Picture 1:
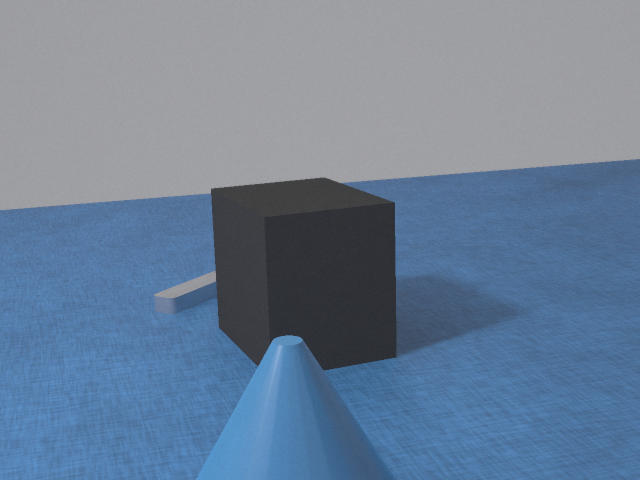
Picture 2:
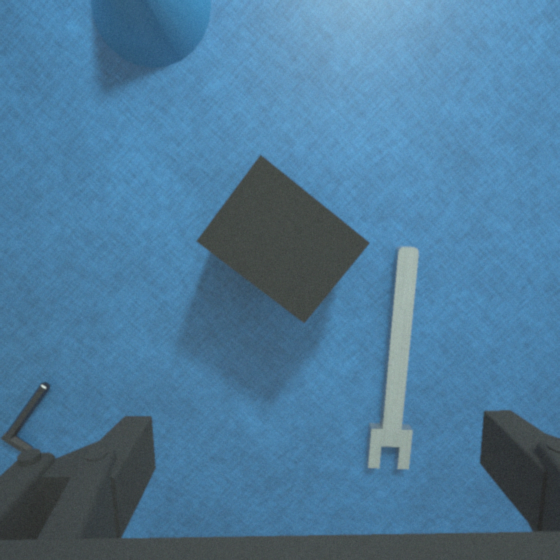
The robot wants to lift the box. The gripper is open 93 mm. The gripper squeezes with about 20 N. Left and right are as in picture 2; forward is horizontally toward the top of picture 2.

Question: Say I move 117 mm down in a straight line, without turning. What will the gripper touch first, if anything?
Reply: Nothing
